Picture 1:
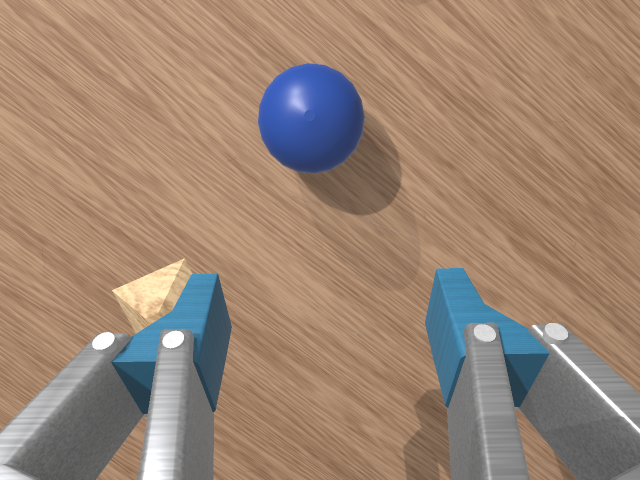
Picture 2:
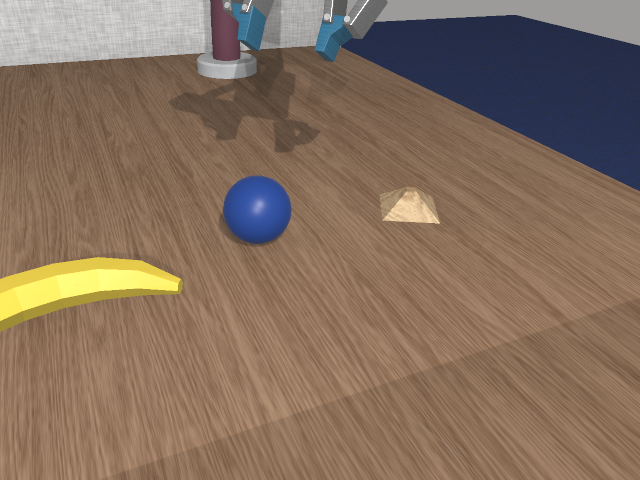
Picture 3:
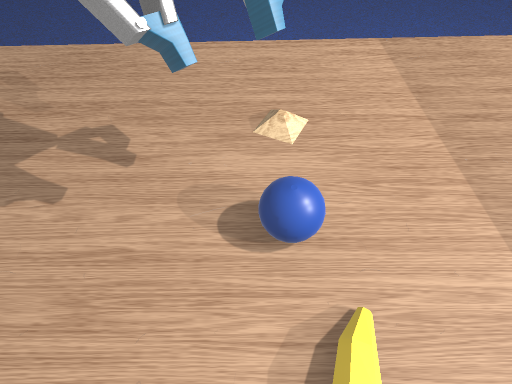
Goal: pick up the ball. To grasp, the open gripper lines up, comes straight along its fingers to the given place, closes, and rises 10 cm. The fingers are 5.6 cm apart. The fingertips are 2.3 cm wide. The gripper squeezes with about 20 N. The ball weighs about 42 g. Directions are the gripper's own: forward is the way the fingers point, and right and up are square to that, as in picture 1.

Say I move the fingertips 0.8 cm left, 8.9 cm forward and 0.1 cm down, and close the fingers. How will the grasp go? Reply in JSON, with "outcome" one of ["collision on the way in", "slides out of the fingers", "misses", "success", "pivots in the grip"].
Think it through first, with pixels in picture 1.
Open fingertips: [239, 145] and [369, 142]
Their height above the table: 5.4 cm
Way in: clear.
Between the pads: nothing. They close 0.4 cm short of it.
Answer: {"outcome": "misses"}

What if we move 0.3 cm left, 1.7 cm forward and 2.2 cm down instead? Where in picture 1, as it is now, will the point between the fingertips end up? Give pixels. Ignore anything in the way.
[319, 305]

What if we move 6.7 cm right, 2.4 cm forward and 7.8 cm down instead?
[483, 372]

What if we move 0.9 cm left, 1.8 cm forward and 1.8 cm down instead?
[298, 294]

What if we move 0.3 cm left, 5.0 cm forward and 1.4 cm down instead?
[317, 223]

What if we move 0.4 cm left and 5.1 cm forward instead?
[313, 192]

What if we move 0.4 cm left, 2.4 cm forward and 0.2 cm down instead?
[313, 247]

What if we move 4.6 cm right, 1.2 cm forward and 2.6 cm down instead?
[465, 320]
